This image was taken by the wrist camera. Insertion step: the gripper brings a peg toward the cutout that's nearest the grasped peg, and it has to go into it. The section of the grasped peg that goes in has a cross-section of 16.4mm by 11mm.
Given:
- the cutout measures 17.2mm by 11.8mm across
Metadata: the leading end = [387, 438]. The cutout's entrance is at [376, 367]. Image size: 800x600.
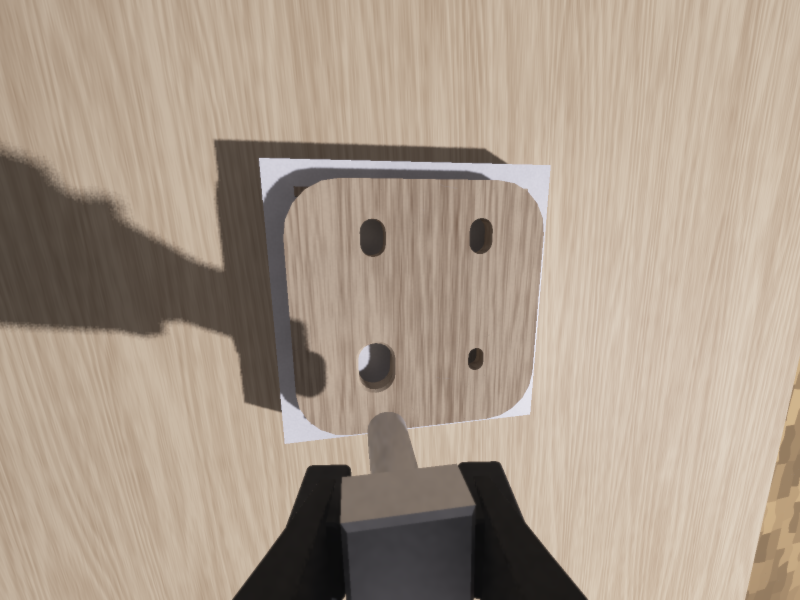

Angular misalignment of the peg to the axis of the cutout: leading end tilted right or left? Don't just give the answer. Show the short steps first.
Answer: Leading end at [387, 438]
30 mm back along its center line: [402, 524]
If it were straight, that would be at [410, 526]
The difference has a component of 6.9 px left
At about 5.04 px/mm, that's 6.9 / 5.04 = 1.4 mm
Its back end leans asin(1.4 / 30) = 3° that way, so its leading end points right
Answer: Right

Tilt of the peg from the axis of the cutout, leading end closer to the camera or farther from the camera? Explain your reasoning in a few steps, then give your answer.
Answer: If it were straight, the peg would be seen about 35° from end-on
It's seen about 33° from end-on
Its back end leans 35 - 33 = 2° closer to the camera, so its leading end points farther from the camera
Answer: Farther

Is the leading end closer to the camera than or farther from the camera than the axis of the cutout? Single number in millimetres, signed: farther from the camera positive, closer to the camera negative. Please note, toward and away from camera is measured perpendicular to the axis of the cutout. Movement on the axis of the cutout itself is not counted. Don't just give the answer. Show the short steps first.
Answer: Leading end at [387, 438], cutout at [376, 367]
Gap along the axis ≈ 25.0 mm
Pushed straight in, it lands at [376, 396]
Its miss has a component of 27.3 px farther from the camera
Scale that way ≈ 2.61 px/mm
Offset = 27.3 / 2.61 = 10.5 mm
Answer: 10.5

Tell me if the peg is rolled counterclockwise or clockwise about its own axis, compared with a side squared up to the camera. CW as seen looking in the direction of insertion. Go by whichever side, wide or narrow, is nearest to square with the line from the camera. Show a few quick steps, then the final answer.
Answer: Across its leading end, its midline runs from [367, 440] to [406, 436]
Square to the camera, that would run from [368, 442] to [406, 433]
So it's rolled about 7° clockwise
Answer: Clockwise

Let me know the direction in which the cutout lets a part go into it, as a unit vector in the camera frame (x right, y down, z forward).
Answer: [-0.19, -0.22, 0.96]

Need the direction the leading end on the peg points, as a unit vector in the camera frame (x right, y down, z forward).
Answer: [-0.14, -0.20, 0.97]

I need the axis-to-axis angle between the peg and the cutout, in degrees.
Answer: 3
